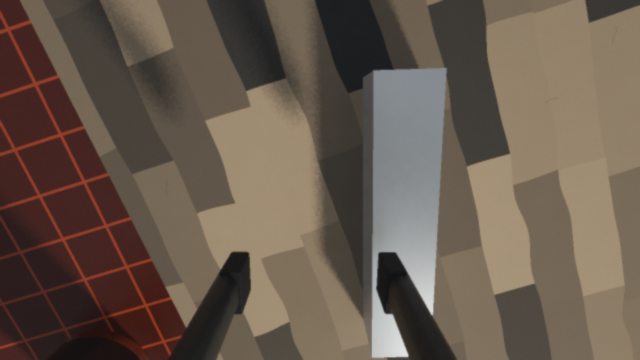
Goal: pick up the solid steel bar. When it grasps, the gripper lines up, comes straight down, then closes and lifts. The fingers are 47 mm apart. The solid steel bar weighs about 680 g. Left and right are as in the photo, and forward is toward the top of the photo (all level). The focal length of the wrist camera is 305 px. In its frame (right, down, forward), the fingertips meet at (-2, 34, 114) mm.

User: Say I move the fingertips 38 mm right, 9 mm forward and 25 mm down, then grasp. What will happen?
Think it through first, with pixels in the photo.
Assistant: Open fingertips: (345, 222) and (450, 222)
Their height above the table: 15 mm
Way in: clear.
The fingers overlap it by 11 mm from their tips.
Width at the pads: 27 mm
Once gripped, the pads press on it head-on.
Weight: about 680 g
Center of mass: (396, 217), 2 mm horizontally from the middle of where it's gripped
The pads can hold that.
Answer: It's held firmly, and lifts cleanly.
